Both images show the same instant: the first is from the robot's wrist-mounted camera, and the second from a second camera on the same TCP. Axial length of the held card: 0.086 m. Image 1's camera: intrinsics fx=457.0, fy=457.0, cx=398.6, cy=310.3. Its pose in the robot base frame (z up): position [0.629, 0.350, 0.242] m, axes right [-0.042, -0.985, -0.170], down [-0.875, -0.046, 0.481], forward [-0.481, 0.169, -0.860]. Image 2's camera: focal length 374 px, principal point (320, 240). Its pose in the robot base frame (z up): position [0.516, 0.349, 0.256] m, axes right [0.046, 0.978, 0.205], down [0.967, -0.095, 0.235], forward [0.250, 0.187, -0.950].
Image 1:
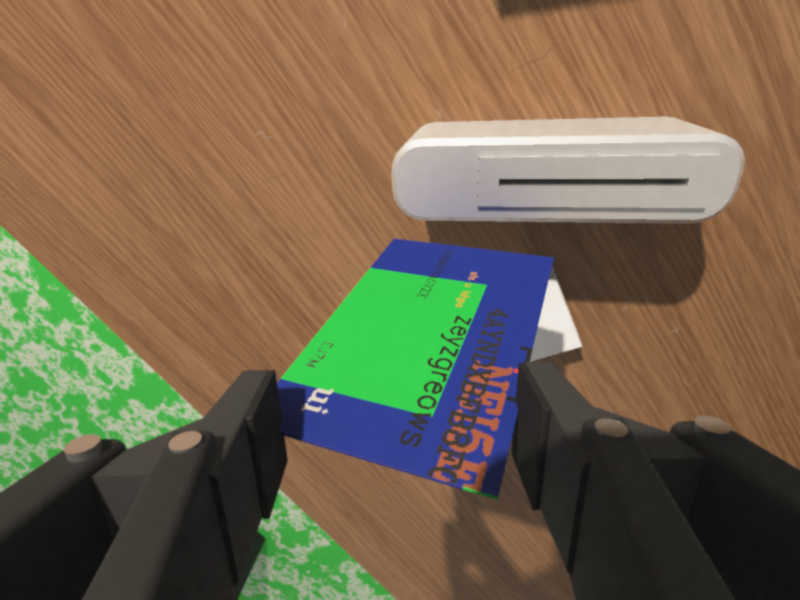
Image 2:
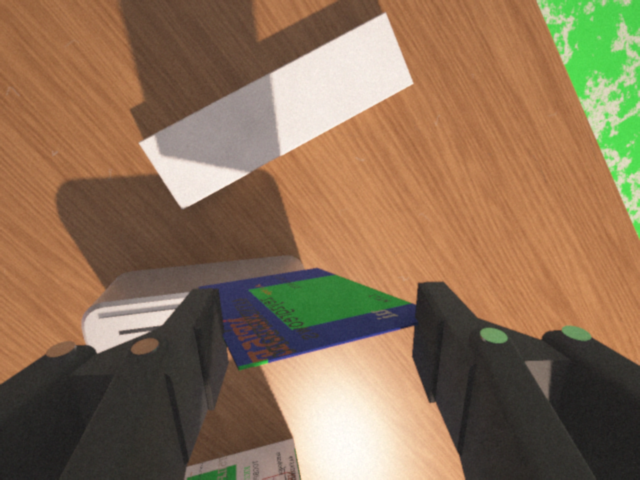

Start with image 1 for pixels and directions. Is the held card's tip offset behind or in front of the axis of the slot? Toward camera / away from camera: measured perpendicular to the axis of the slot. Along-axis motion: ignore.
behind
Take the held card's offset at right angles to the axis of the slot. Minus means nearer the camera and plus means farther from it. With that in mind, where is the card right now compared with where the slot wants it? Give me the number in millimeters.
+8.4 mm
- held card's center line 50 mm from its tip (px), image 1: (419, 342)
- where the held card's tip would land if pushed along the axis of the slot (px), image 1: (469, 242)
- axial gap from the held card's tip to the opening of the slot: 5.7 mm
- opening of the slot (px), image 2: (184, 324)
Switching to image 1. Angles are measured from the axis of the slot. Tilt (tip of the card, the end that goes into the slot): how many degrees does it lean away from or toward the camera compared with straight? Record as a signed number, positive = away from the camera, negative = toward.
-4°
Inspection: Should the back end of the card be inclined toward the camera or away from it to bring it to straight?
The back end should be inclined 4° toward the camera.
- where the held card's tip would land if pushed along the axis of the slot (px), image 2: (260, 273)
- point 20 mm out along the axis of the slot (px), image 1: (604, 200)
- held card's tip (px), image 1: (469, 248)
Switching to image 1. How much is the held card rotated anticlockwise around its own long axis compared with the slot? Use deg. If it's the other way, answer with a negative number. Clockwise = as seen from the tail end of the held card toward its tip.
0
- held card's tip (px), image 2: (261, 277)
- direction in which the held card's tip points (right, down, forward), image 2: [-0.39, -0.08, 0.92]
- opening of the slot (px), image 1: (590, 182)
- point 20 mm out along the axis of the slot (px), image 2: (177, 346)
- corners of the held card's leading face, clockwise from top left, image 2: (201, 286), (314, 267), (314, 269), (201, 288)
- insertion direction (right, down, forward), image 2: [-0.20, -0.24, 0.95]
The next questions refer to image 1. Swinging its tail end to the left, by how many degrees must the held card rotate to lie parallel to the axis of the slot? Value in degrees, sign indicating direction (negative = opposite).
-14
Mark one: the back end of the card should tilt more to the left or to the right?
right
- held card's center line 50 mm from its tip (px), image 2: (300, 303)
